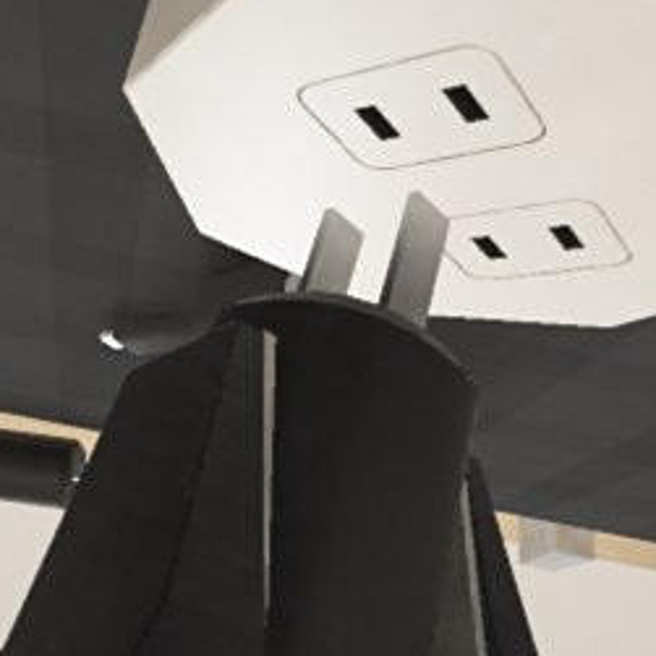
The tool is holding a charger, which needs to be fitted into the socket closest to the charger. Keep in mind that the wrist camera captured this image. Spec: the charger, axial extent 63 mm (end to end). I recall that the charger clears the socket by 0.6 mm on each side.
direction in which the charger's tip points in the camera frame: [0.29, -0.78, 0.56]
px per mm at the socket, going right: 7.7
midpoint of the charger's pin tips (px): x=386, y=212
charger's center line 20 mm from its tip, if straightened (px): x=368, y=380
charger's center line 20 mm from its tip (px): x=339, y=372
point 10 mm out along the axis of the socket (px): x=414, y=180
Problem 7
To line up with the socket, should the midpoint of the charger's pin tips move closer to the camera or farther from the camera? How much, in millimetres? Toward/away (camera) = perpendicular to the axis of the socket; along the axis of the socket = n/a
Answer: 4 mm farther
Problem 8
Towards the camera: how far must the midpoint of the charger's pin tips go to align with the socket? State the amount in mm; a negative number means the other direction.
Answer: -4
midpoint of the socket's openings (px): x=420, y=114
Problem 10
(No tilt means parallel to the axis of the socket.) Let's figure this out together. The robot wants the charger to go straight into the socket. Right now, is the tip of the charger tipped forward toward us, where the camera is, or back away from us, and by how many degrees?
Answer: Back away from us, 2 degrees.
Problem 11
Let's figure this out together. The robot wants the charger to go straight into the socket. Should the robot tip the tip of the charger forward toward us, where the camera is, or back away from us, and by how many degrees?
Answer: Forward toward us, 2 degrees.
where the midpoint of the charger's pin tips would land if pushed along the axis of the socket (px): x=399, y=92
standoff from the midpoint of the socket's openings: 17 mm
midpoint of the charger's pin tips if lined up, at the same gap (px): x=410, y=232
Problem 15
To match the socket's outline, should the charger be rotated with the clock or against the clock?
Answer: with
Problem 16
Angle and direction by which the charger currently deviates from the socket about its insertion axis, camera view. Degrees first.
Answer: 10° counterclockwise
